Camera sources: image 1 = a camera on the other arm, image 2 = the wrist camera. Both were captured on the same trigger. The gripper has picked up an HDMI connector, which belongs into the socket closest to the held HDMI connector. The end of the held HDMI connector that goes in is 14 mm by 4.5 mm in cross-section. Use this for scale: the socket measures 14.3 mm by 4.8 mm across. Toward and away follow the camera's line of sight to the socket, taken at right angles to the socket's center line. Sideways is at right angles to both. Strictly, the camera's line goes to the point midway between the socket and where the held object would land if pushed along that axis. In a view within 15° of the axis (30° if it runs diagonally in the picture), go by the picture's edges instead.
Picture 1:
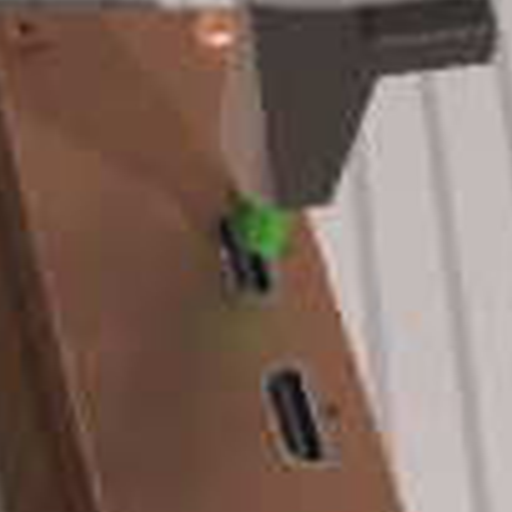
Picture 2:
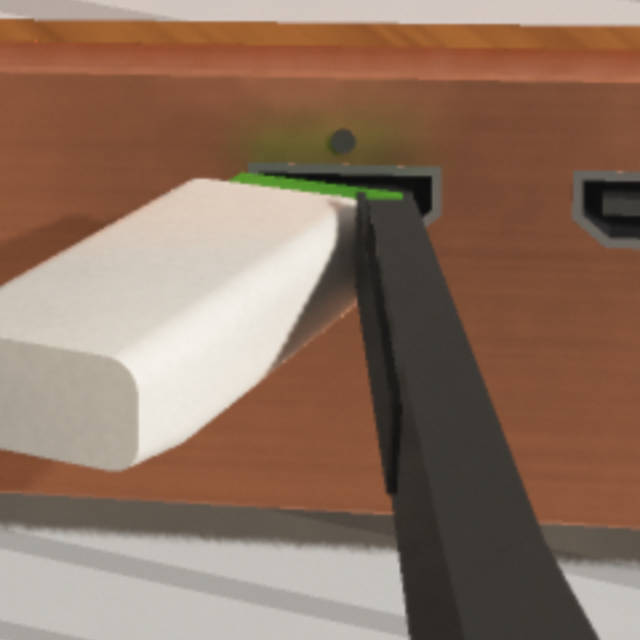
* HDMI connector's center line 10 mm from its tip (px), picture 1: [261, 164]
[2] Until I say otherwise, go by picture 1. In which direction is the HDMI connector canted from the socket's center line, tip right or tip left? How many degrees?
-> Right, 8°
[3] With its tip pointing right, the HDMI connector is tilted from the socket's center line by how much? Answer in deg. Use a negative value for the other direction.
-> +8
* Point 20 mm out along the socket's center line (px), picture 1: [278, 153]
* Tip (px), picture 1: [250, 227]
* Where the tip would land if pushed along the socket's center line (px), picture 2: [327, 197]
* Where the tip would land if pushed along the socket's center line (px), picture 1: [244, 244]
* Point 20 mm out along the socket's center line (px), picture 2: [311, 274]
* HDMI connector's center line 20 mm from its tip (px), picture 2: [214, 279]
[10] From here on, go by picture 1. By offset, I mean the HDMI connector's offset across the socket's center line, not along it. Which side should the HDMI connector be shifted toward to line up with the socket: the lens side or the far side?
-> the lens side
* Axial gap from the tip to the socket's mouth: 3.5 mm
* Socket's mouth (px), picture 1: [244, 252]
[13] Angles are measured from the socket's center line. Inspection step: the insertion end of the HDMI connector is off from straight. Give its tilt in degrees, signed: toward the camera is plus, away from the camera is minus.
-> 13°
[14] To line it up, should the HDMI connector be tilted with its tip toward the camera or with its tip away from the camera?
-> Tilt it 13° with its tip away from the camera.
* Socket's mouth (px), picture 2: [344, 202]
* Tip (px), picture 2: [321, 208]
